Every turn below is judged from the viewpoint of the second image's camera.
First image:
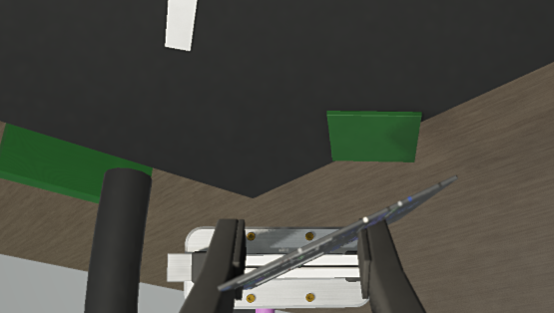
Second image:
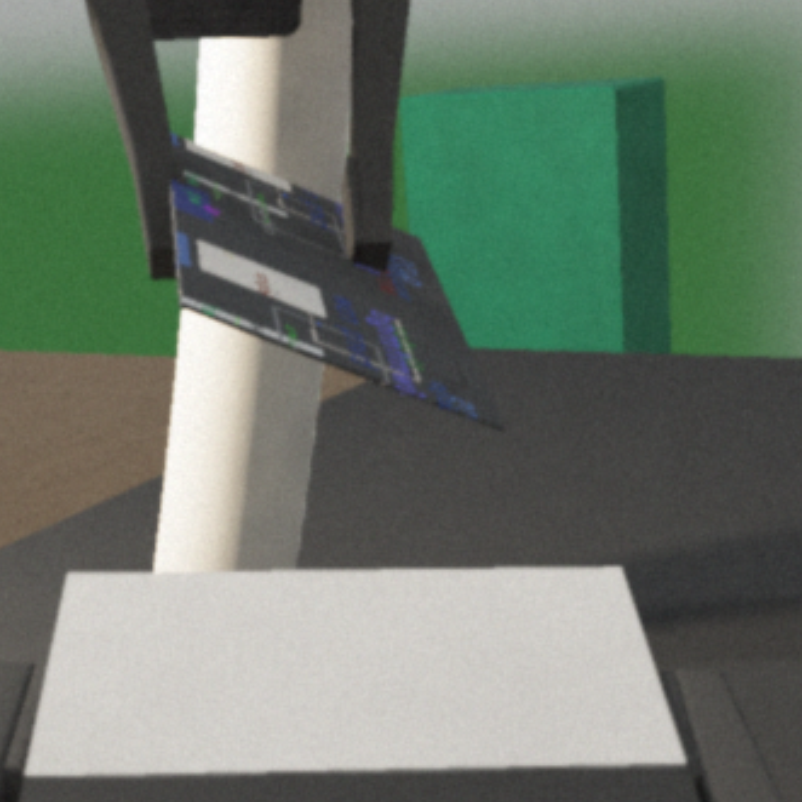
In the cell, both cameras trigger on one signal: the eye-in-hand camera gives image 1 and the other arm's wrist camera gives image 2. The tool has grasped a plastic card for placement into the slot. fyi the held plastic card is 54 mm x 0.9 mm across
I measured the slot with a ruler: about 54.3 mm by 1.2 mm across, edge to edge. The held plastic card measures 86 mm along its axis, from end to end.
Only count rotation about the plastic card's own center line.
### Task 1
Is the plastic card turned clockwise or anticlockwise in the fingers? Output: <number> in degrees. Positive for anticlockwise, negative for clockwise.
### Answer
-24.5
